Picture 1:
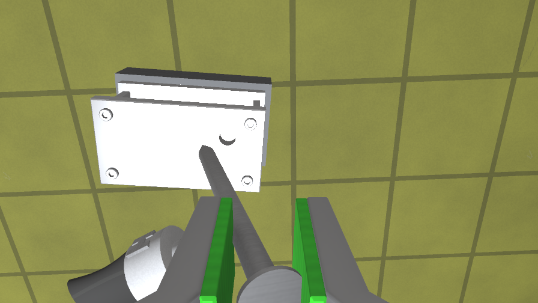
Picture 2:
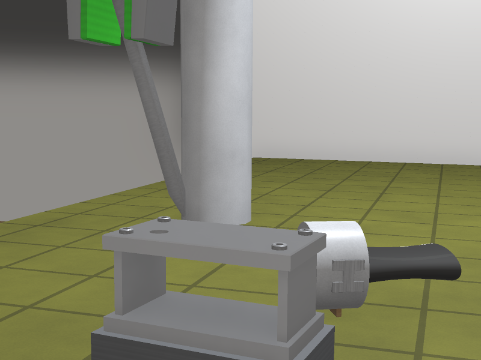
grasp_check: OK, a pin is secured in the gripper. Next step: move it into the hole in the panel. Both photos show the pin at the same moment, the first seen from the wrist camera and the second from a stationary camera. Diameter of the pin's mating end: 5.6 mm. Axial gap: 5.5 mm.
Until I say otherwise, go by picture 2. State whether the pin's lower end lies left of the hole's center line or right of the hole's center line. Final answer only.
right
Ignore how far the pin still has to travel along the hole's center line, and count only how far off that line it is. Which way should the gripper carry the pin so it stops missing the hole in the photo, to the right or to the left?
It should carry it to the left.
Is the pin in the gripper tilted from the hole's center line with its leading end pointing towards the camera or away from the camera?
towards
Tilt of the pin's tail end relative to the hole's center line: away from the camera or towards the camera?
away
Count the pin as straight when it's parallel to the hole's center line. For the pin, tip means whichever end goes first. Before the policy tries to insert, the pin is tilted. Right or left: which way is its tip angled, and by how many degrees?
Right, 16.1 degrees
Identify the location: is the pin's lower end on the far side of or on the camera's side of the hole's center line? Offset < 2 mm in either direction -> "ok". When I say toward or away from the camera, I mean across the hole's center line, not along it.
camera's side
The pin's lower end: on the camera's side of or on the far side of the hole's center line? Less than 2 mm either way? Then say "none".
camera's side
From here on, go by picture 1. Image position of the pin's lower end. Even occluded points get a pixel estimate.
[202, 145]
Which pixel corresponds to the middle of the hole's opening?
[227, 137]
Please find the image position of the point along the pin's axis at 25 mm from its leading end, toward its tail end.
[215, 172]
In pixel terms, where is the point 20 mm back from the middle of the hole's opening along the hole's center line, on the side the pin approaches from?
[222, 159]
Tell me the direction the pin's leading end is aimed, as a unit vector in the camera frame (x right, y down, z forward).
[-0.32, -0.34, 0.88]
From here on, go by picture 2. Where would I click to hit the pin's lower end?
[184, 216]
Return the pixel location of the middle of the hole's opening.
[159, 231]
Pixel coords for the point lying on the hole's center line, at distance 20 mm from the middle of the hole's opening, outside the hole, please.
[158, 171]
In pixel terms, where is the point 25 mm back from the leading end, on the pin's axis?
[162, 142]
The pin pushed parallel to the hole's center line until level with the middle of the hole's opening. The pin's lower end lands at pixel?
[184, 233]
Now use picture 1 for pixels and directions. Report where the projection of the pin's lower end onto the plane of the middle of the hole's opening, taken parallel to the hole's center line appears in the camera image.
[204, 140]
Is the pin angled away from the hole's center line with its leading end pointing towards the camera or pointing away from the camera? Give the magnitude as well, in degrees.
7.4 degrees away
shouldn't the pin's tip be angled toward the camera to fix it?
yes
